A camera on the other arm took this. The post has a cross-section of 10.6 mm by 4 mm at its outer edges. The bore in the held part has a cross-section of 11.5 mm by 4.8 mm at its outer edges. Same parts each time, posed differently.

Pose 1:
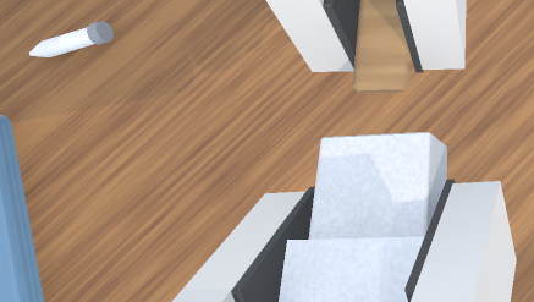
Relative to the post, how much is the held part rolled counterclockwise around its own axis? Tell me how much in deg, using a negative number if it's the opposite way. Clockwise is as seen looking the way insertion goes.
6.7

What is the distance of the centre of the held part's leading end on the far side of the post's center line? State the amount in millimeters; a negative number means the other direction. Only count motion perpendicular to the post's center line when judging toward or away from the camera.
7.1

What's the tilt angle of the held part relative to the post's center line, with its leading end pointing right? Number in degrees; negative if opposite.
0.6

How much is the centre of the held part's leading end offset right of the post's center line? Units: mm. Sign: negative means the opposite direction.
1.9

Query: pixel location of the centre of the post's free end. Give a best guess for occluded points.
[380, 91]

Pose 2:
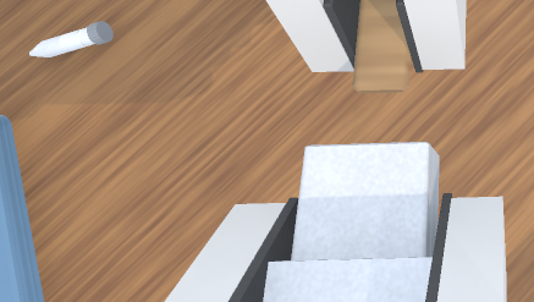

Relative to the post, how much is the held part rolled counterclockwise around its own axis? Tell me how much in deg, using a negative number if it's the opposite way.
0.0

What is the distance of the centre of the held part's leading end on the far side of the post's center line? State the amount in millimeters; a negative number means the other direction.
0.0

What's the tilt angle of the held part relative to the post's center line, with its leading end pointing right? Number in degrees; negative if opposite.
0.0

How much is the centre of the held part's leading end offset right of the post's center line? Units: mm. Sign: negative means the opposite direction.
0.0

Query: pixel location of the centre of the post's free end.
[380, 91]

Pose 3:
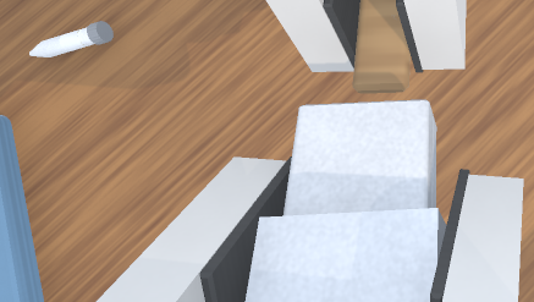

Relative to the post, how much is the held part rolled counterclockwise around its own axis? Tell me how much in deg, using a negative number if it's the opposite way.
-2.6

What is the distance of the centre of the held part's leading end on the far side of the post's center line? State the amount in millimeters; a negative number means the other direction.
-5.5

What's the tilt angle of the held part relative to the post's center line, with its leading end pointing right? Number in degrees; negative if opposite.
-0.2

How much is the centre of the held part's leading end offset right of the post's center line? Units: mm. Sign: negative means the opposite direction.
-1.1

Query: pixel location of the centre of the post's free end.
[380, 91]

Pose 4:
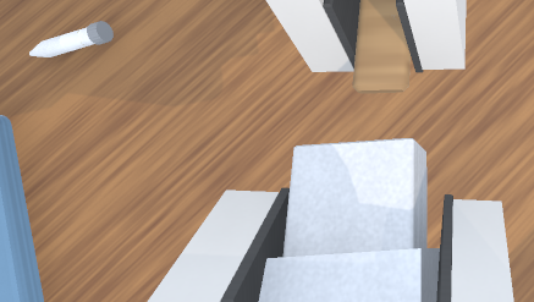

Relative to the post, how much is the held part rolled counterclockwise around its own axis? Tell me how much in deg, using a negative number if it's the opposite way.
0.7

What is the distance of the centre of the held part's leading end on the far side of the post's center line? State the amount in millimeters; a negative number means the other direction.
3.1

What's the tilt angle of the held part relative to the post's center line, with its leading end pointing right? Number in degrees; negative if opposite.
-1.9

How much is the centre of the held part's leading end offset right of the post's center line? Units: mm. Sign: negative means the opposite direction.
-2.2

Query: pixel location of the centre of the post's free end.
[380, 91]

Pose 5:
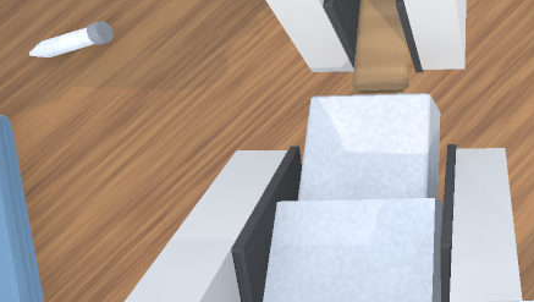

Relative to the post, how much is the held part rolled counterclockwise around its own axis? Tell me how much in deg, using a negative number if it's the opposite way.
0.0

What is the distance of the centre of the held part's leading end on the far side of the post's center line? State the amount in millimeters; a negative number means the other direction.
-0.1

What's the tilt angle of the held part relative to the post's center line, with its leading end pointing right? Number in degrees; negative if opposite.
0.3

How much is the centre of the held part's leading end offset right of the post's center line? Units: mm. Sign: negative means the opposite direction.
0.0

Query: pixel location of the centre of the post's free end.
[380, 91]
